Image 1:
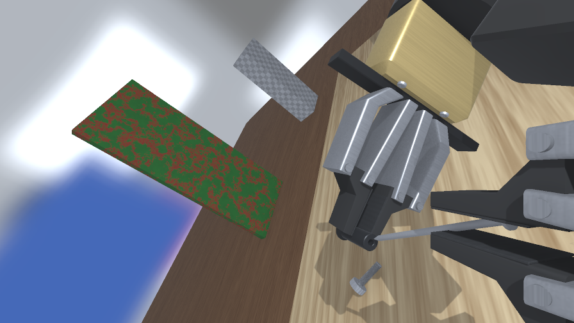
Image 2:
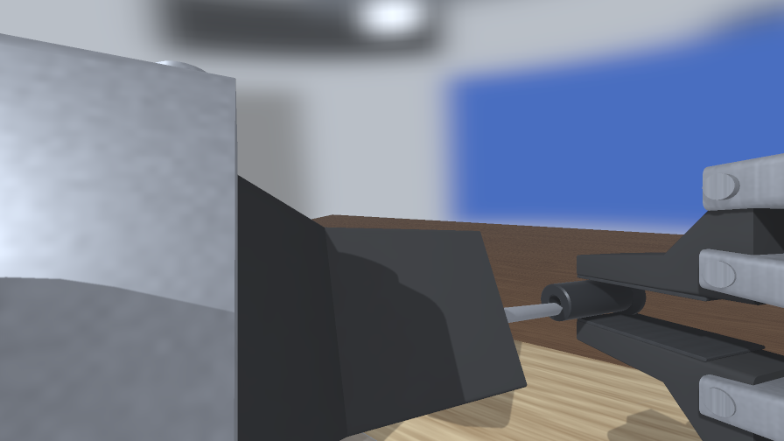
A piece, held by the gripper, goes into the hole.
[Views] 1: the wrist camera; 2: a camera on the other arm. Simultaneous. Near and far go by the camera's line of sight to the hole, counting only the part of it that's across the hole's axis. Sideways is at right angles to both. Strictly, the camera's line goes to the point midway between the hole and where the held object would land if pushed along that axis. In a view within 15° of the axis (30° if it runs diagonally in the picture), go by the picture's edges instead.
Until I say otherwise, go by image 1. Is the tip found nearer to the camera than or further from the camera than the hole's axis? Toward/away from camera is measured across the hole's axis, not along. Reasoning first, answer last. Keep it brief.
Image 1: tip at [374, 238], hole at [371, 242]
Image 2: tip at [561, 308], hole at [554, 302]
Let g be the gap along the axis, d the offset away from image 1's camera, and s the offset downward in image 1
s ≈ -2.4 mm
In image 1 it looks 0.7 mm out along the axis: 0.64 g + 0.77 d + 0.01 s = 0.7
In image 2 it looks 1.5 mm across the axis (down is positive): 0.95 d - 0.32 s = 1.5
Solving: g = 0.2 mm, d = 0.8 mm
Final answer: further
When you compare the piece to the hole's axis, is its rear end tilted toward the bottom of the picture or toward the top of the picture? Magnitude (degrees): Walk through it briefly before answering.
Tip at [374, 238]
50 mm back along its center line: [464, 226]
If it were straight, that would be at [471, 282]
The difference has a component of 49.1 px toward the top of the picture
At about 2.96 px/mm, that's 49.1 / 2.96 = 16.6 mm
Its rear end leans asin(16.6 / 50) = 19° that way, so its tip points toward the bottom of the picture
Final answer: up, 19°
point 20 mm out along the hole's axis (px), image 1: [399, 256]
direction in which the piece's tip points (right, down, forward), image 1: [-0.32, 0.36, 0.88]
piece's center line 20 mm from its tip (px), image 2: [522, 313]
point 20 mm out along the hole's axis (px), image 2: [489, 311]
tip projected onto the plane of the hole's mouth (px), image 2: [562, 308]
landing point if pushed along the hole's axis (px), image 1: [373, 238]
